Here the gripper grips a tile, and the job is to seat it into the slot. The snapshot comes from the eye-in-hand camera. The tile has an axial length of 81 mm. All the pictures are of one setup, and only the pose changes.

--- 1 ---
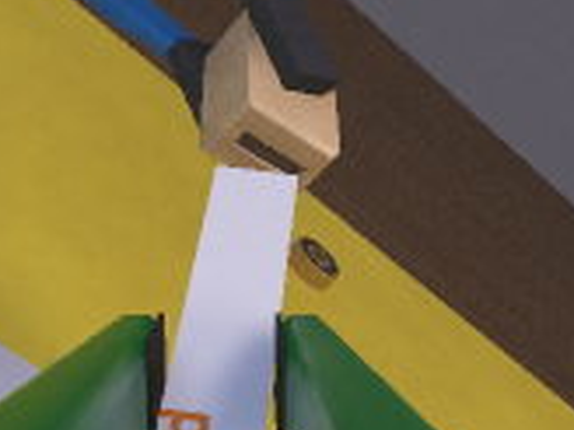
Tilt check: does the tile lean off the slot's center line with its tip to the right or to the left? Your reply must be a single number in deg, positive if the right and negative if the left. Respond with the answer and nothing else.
6
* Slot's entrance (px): [270, 157]
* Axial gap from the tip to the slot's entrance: 19.4 mm

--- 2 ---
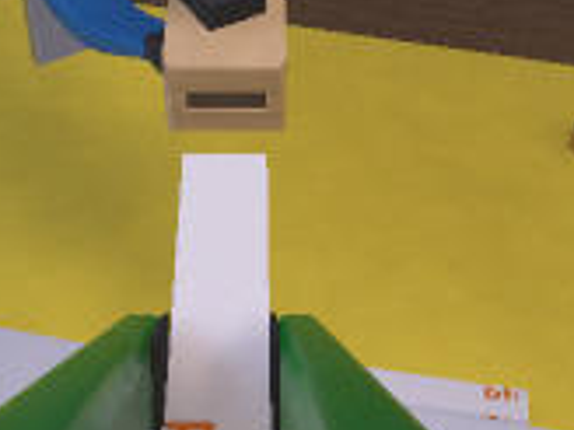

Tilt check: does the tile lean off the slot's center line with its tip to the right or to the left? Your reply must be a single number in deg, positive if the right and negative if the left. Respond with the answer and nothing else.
0
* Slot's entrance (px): [226, 101]
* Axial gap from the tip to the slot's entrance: 19.4 mm

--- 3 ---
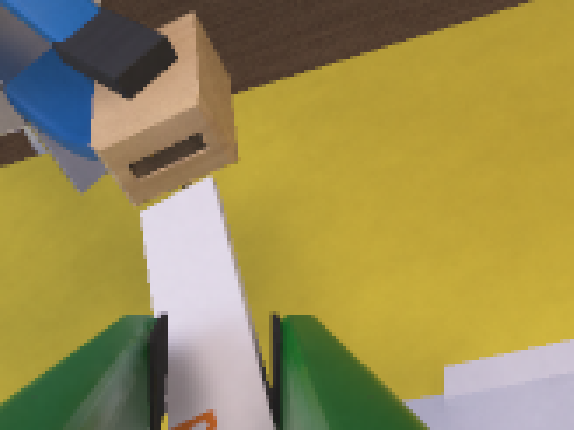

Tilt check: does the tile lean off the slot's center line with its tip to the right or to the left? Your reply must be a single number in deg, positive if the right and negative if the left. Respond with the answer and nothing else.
-5
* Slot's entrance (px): [167, 157]
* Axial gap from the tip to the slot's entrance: 9.3 mm

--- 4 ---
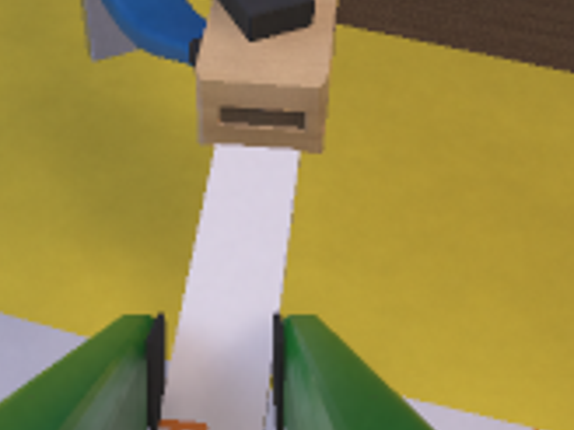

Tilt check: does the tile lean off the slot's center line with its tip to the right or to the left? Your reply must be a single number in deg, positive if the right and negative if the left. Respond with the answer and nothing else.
0
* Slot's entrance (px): [261, 118]
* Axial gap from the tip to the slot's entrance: 5.5 mm

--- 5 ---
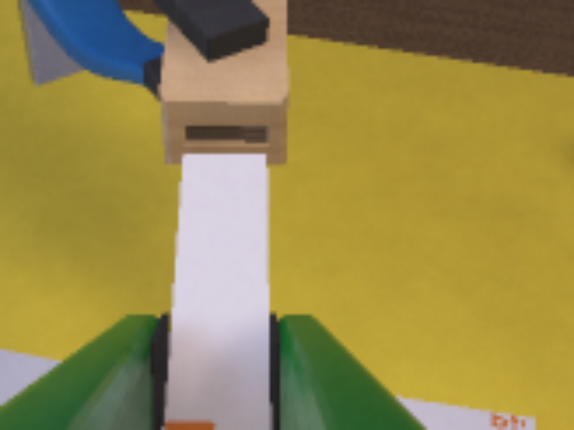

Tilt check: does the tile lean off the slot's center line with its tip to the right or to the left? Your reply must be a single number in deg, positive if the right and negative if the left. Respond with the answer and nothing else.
-1
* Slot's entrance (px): [226, 135]
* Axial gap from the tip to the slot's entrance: 7.8 mm

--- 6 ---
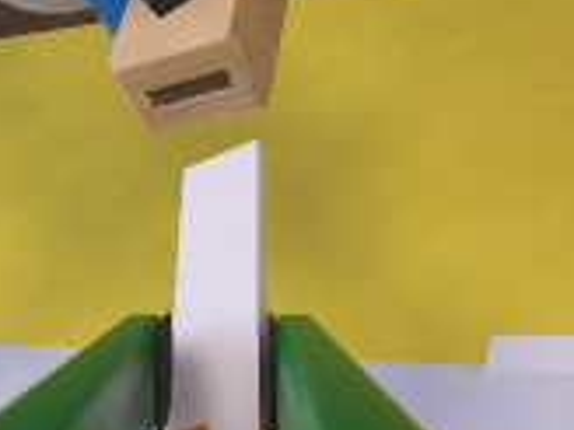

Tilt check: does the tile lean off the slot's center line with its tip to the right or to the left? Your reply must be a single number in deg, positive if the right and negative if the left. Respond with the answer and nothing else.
-7
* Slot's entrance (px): [189, 90]
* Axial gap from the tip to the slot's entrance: 1.2 mm

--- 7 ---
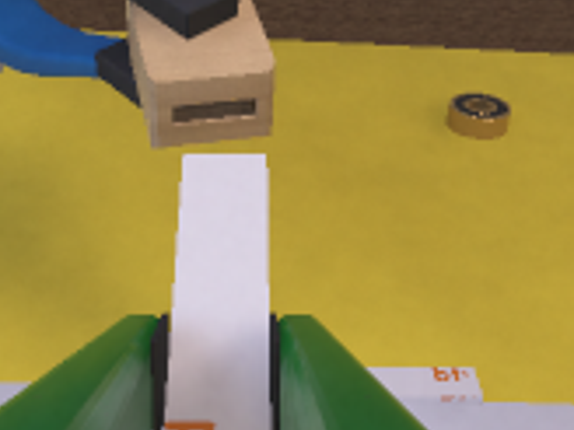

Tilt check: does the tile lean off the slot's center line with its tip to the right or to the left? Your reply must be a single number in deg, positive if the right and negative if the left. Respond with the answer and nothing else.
12
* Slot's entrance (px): [214, 111]
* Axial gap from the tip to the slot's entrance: 10.0 mm

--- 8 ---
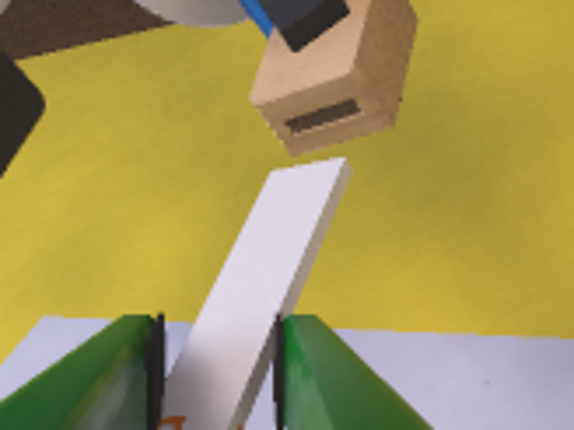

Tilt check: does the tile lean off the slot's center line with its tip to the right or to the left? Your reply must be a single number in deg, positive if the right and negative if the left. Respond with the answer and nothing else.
6
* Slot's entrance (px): [322, 118]
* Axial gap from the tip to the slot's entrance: 17.6 mm
